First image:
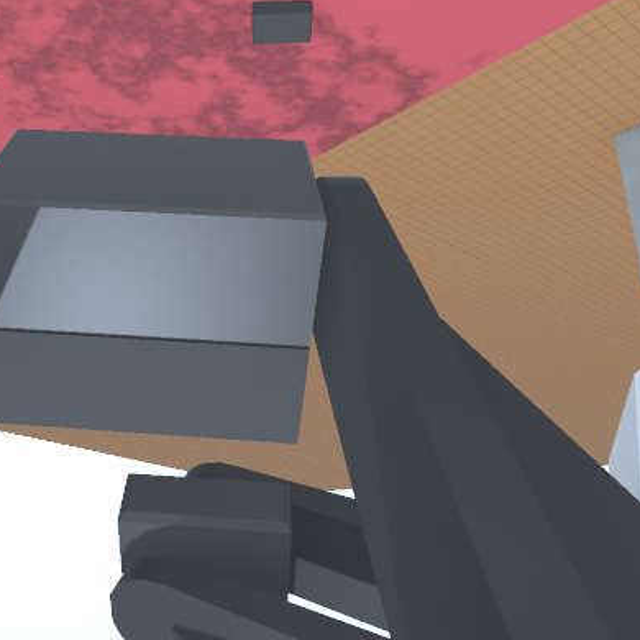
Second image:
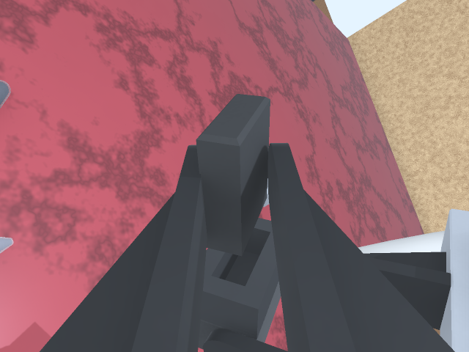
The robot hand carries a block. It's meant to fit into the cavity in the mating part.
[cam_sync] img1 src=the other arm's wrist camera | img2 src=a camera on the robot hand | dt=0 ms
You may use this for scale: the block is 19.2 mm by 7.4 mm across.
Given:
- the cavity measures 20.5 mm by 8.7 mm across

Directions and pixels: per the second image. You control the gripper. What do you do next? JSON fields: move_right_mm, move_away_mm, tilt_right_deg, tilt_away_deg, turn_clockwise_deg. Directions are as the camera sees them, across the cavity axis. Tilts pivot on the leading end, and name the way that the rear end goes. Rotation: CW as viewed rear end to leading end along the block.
{"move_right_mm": 0.9, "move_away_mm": 7.0, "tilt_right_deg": 1, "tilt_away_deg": 3, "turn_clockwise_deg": 3}
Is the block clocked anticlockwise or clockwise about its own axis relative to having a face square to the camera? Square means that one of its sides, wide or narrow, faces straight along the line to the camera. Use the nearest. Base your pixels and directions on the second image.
clockwise
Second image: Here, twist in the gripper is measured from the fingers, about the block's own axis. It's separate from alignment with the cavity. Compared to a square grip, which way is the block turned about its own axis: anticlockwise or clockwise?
clockwise
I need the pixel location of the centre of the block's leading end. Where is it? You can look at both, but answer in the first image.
(205, 496)
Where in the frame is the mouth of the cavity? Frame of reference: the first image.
(148, 375)
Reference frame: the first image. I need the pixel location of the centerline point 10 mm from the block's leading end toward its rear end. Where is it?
(206, 558)
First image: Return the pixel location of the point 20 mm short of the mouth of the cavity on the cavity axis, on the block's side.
(146, 511)
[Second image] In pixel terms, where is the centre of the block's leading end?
(239, 223)
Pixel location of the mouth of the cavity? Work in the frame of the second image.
(243, 252)
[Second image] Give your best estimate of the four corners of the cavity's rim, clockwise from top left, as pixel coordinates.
(241, 224), (270, 232), (245, 286), (211, 275)
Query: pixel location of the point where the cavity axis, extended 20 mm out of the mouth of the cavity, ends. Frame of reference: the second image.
(243, 188)
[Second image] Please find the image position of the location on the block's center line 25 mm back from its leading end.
(237, 119)
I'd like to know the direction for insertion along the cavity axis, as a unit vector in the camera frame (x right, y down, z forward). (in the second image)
[0.00, 0.85, 0.53]
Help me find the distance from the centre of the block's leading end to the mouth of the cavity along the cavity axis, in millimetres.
15.4 mm
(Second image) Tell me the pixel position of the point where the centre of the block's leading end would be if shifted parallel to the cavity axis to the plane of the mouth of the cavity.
(239, 272)
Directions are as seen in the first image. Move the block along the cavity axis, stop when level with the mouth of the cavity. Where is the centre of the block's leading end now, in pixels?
(212, 388)
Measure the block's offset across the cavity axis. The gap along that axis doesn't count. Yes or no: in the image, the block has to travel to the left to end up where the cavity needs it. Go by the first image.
Yes
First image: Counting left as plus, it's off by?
-6.8 mm
